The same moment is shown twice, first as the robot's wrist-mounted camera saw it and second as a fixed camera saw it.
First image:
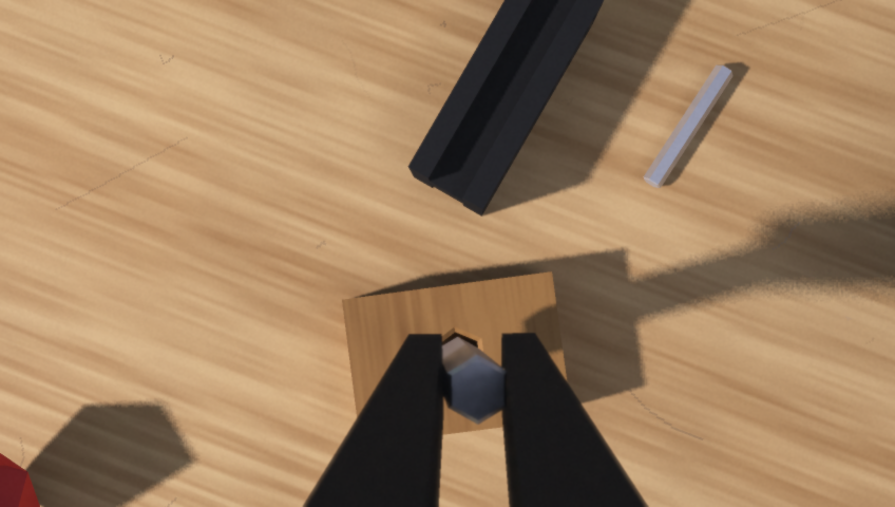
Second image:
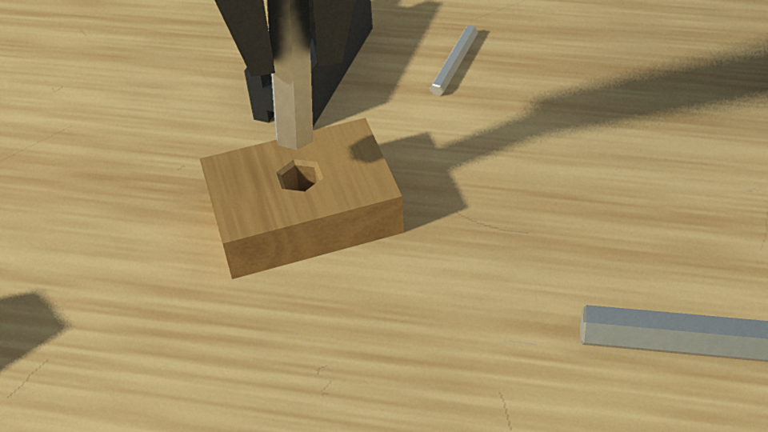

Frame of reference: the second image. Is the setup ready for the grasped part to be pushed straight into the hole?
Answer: Not yet. Tilt the grasped part's tail end 5° to the left, pivoting on its tip. Turn it 7° anticlockwise, as seen from its tail end. Then guide it straight in.
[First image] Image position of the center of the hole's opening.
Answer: (458, 356)
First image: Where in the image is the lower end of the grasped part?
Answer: (457, 361)
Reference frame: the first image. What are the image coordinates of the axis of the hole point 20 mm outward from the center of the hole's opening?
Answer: (456, 365)
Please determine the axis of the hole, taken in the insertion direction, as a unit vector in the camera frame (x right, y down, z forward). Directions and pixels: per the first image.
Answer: [0.03, 0.04, 1.00]
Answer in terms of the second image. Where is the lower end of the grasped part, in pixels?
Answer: (294, 138)
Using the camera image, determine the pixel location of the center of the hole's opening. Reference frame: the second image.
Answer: (299, 175)
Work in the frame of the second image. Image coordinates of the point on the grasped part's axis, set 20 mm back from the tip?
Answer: (291, 72)
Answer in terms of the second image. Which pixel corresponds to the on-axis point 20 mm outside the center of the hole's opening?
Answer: (290, 115)
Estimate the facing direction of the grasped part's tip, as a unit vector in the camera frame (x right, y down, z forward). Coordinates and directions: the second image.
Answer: [-0.03, 0.69, 0.72]
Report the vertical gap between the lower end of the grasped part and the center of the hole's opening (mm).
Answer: 13
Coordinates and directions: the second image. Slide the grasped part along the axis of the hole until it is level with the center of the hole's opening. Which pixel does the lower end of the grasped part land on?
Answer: (300, 175)
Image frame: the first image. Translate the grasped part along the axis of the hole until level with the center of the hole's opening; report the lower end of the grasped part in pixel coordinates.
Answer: (458, 356)
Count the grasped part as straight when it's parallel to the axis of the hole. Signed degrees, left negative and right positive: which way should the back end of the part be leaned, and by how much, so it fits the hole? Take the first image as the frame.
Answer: -5°
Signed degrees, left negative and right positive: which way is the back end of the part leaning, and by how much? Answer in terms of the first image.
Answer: +5°
